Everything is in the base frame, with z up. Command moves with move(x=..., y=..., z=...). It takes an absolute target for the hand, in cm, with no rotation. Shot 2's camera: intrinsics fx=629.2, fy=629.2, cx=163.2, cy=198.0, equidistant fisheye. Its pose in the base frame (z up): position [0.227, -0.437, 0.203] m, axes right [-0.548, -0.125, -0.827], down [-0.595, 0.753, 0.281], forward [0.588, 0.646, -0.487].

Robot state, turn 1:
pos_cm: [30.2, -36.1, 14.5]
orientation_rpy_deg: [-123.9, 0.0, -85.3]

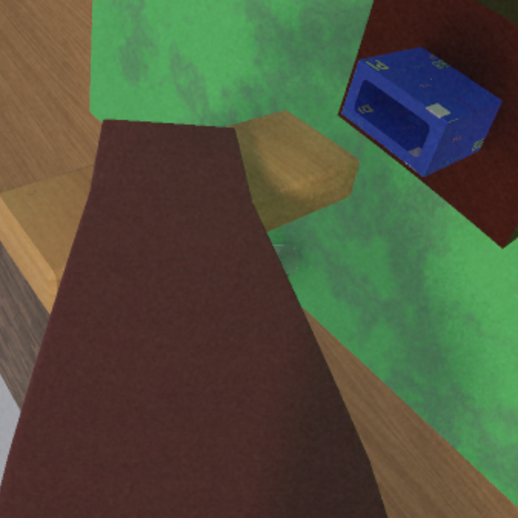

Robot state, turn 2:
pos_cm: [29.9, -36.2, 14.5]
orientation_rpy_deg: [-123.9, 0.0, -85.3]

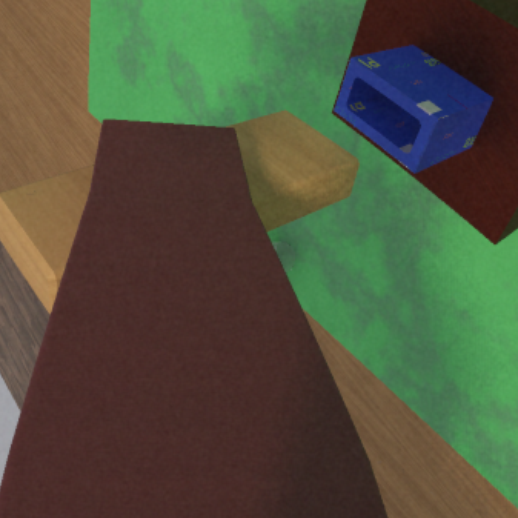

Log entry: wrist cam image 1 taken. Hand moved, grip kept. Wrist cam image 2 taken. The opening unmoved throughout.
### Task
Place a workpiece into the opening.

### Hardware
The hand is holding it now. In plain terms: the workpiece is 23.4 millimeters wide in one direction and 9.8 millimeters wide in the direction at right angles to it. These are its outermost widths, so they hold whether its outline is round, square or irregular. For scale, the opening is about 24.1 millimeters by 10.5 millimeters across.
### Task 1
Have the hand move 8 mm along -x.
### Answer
move(x=29.1, y=-36.2, z=14.5)
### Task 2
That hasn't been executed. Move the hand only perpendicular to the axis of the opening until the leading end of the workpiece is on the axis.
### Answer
move(x=30.8, y=-35.7, z=14.5)
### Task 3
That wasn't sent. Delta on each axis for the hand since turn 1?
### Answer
[-0.3, -0.1, 0.0]
